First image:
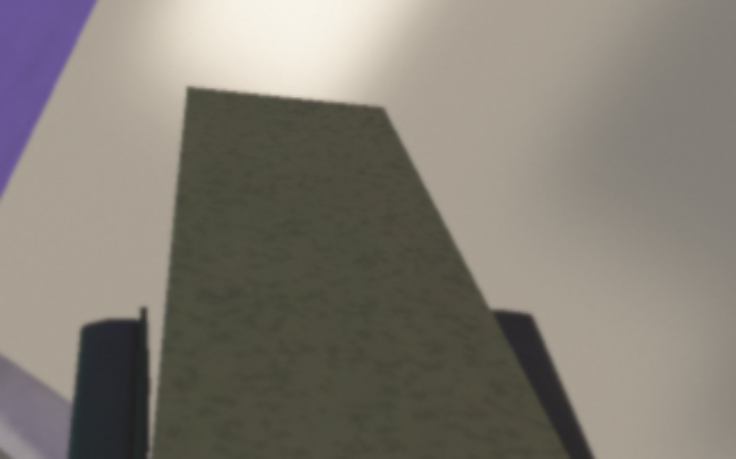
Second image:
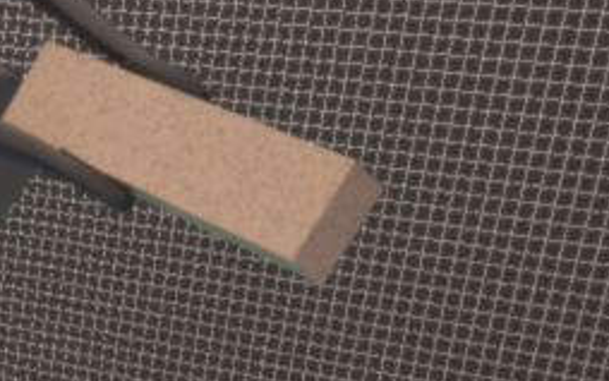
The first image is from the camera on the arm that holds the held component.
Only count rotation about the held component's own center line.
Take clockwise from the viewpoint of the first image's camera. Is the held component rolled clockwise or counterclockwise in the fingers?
clockwise

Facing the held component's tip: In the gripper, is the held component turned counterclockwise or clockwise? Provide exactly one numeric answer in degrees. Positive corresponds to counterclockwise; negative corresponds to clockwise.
7.2
